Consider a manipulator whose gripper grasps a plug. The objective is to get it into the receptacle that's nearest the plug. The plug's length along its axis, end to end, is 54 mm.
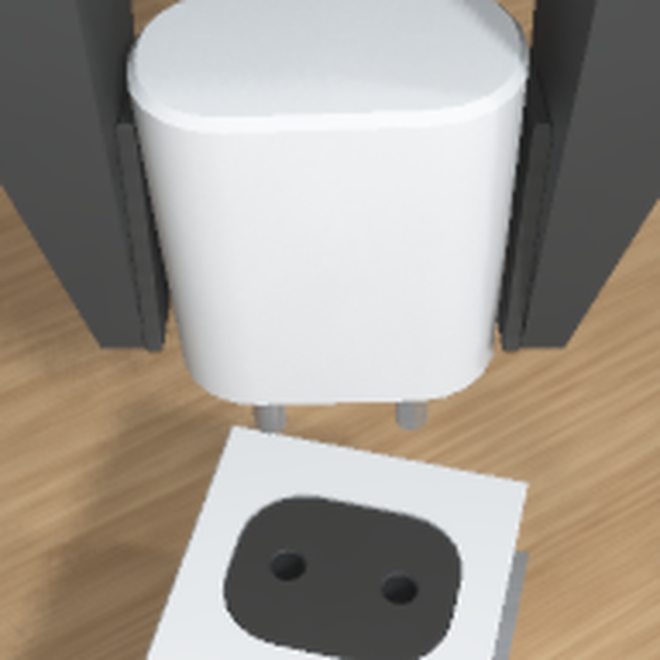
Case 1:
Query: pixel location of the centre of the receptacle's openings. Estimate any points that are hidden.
(343, 576)
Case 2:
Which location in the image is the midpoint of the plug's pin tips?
(340, 422)
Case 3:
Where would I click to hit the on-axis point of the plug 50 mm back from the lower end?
(328, 87)
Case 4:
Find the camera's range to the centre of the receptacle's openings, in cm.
19.4 cm
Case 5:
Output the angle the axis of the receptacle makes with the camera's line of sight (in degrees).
33°
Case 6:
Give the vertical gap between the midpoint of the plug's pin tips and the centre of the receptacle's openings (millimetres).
40.0 mm
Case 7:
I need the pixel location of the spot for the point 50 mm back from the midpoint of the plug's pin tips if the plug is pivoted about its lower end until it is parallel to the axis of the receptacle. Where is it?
(347, 85)
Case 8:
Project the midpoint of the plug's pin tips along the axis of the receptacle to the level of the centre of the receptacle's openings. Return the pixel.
(337, 582)
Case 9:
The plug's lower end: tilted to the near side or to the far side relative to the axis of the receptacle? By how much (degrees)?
0°
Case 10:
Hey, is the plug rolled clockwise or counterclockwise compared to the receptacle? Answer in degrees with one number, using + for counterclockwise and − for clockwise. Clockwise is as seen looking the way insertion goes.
14
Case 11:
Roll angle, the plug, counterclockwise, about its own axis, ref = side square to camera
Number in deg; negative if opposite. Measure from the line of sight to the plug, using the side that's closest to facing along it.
-1
